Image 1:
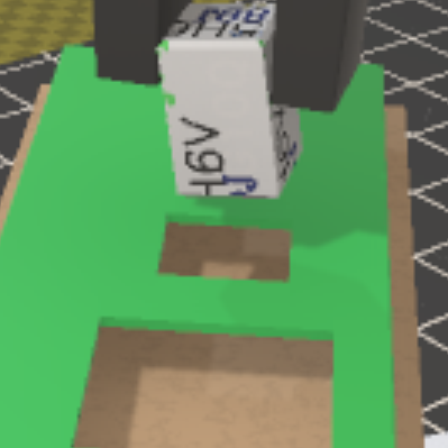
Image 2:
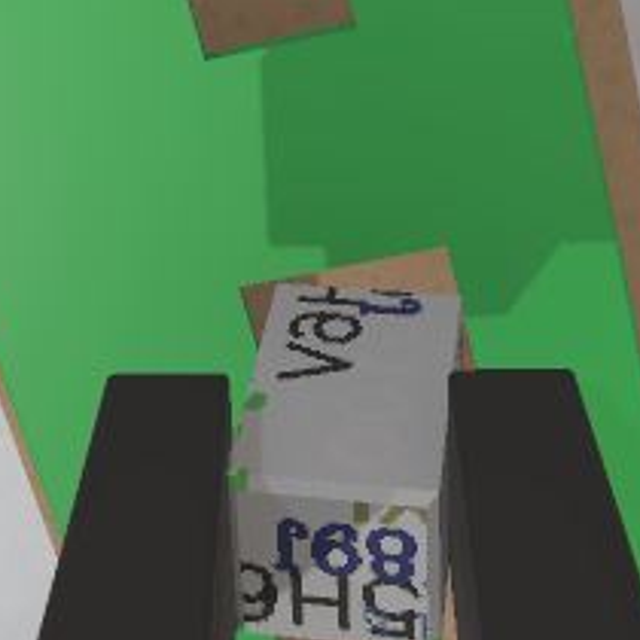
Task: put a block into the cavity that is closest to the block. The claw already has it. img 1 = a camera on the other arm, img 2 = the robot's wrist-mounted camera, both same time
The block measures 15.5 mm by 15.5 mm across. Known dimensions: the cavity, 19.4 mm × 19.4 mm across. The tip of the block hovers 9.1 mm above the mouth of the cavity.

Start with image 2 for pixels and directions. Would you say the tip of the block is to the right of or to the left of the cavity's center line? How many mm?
0.5 mm right
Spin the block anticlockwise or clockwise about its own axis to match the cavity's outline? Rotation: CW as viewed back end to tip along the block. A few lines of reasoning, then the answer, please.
Across its tip, its midline runs from (292, 352) to (451, 364)
Matched to the cavity, that would run from (294, 365) to (449, 350)
So it's rolled about 12° clockwise
=> Anticlockwise
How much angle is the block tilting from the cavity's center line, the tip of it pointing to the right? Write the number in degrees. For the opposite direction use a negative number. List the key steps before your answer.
Tip at (371, 358)
20 mm back along its center line: (341, 523)
If it were straight, that would be at (379, 515)
The difference has a component of 38.2 px to the left
At about 13.22 px/mm, that's 38.2 / 13.22 = 2.9 mm
Its back end leans asin(2.9 / 20) = 8° that way, so its tip points to the right
=> 8
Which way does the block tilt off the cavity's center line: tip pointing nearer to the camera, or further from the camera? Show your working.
Tip at (371, 358)
20 mm back along its center line: (341, 523)
If it were straight, that would be at (379, 515)
The difference has a component of 9.2 px further from the camera
At about 10.62 px/mm, that's 9.2 / 10.62 = 0.9 mm
Its back end leans asin(0.9 / 20) = 3° that way, so its tip points nearer to the camera
=> Nearer
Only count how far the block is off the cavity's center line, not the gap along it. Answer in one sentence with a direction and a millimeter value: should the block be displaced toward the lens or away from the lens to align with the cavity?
It should be displaced 6.1 mm away from the lens.
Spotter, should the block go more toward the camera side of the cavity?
No
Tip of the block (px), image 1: (241, 175)
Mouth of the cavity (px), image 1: (226, 246)
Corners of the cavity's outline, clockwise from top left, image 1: (167, 213), (292, 221), (288, 282), (156, 274)
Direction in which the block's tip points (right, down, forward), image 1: [0.10, 0.84, 0.53]
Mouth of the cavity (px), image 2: (365, 354)
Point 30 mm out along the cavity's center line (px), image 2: (376, 587)
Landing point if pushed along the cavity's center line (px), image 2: (368, 298)
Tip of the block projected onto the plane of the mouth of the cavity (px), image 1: (238, 229)
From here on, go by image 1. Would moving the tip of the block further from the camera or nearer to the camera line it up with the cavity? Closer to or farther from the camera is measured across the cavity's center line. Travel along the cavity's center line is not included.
Nearer
